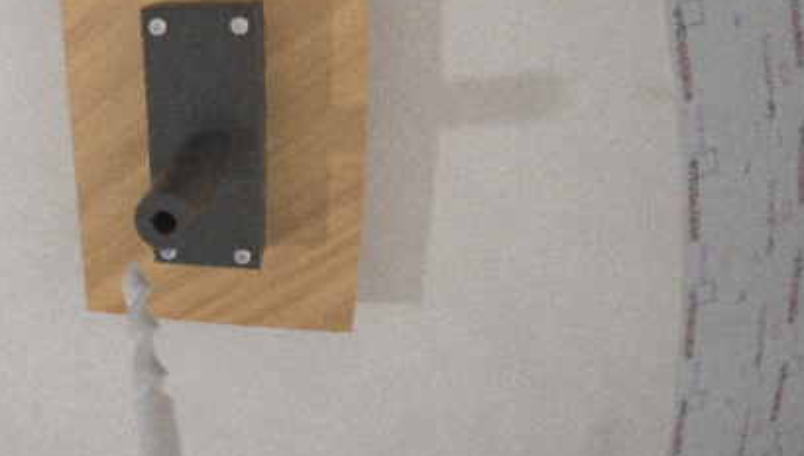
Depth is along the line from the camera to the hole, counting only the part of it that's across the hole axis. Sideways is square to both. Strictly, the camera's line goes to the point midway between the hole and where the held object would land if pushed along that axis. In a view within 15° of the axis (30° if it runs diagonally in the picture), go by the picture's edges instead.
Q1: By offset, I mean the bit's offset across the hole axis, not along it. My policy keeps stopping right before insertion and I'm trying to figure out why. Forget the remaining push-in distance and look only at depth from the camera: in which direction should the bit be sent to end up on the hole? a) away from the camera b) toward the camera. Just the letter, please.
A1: b

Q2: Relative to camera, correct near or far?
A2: Near

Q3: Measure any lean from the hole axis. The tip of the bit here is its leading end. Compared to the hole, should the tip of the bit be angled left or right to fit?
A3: Right.

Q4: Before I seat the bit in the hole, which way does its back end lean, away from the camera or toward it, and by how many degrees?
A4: Toward the camera, by 11.5 degrees.
